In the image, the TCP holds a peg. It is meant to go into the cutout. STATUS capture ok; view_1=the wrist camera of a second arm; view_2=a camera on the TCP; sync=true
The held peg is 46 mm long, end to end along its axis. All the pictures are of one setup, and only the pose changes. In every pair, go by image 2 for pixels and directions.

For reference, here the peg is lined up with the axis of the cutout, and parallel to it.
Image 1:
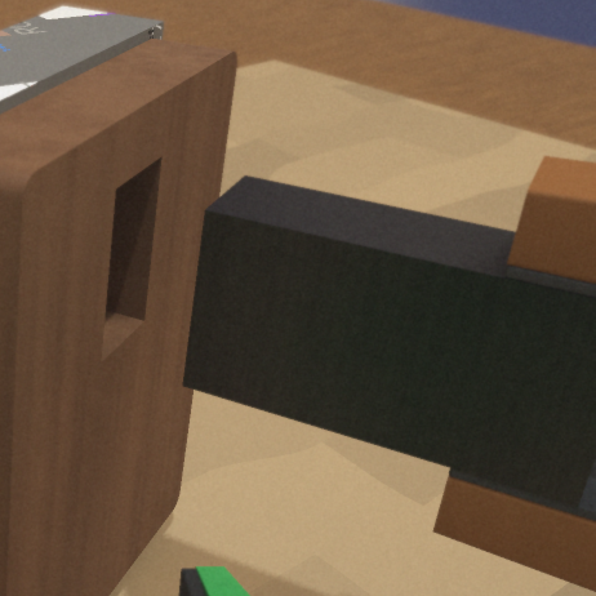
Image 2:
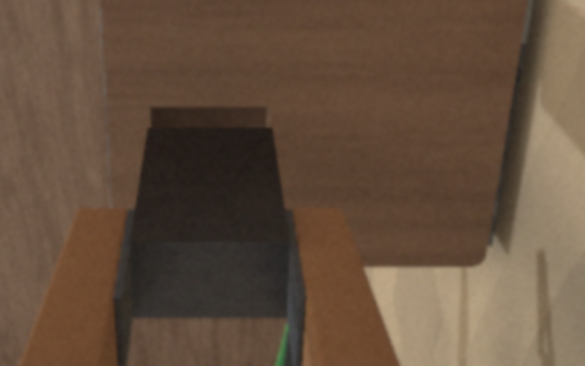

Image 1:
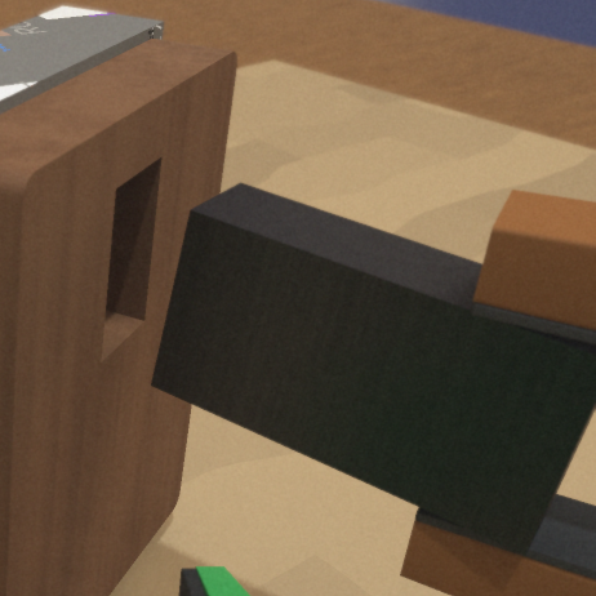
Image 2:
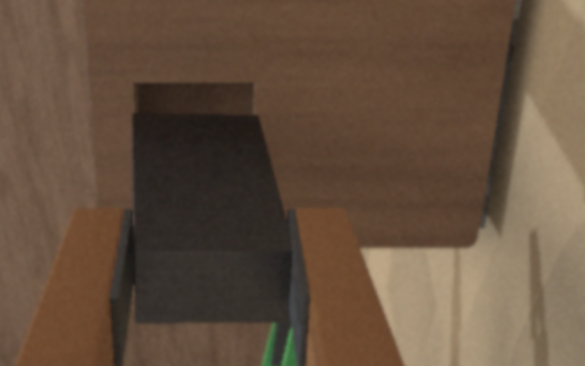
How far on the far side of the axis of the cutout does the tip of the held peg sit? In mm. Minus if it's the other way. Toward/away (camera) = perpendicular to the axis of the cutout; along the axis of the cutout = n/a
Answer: 2.4
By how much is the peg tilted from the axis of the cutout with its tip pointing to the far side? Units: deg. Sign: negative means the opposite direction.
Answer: -5
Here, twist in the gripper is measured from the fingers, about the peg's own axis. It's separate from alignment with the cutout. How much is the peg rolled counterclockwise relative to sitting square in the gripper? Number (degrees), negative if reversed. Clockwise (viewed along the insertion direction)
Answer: -3
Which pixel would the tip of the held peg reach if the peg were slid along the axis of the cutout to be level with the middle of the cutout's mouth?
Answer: (194, 127)
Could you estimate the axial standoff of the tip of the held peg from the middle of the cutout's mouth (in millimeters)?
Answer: 9.9 mm

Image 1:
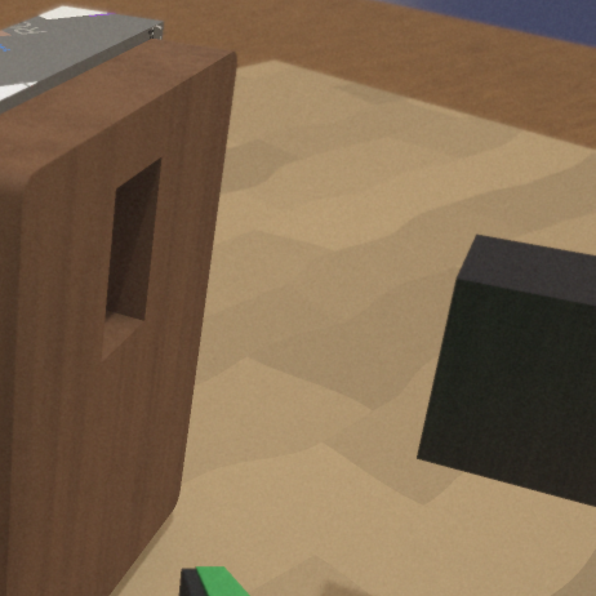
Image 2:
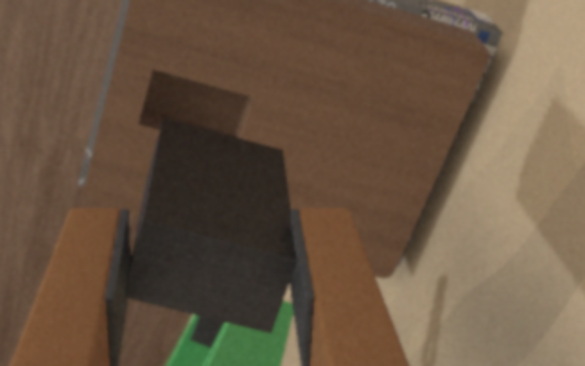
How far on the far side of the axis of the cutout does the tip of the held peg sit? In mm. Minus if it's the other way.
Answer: -3.6
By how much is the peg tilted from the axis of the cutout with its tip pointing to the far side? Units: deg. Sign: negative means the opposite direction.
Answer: 2
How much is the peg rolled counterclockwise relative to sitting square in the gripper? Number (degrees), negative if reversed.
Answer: -15
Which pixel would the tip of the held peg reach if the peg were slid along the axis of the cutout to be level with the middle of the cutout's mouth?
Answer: (213, 96)
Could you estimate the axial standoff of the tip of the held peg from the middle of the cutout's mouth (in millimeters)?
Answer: 39.6 mm

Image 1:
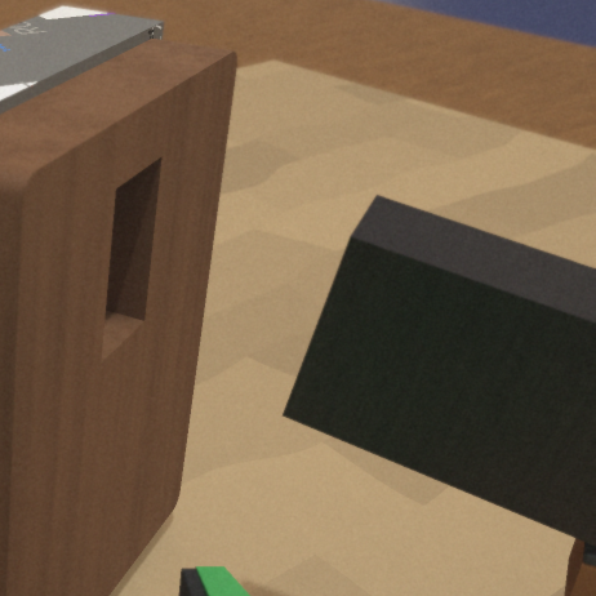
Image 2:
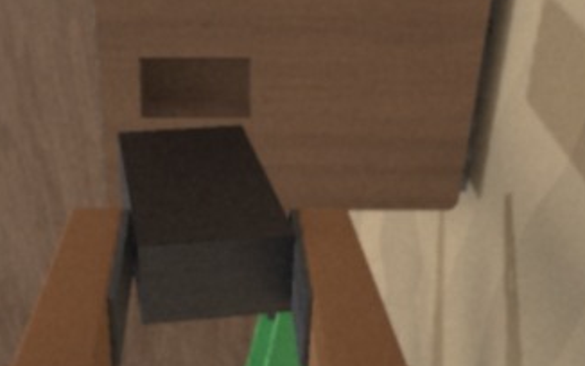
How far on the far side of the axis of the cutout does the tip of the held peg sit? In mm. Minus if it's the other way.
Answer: 4.4
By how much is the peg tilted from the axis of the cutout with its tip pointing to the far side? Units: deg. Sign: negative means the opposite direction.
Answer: 3
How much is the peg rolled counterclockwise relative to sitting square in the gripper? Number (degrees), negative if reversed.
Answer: 0
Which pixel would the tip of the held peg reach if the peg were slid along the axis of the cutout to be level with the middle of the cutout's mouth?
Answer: (184, 106)
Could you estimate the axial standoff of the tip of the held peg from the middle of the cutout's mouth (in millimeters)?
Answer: 27.0 mm
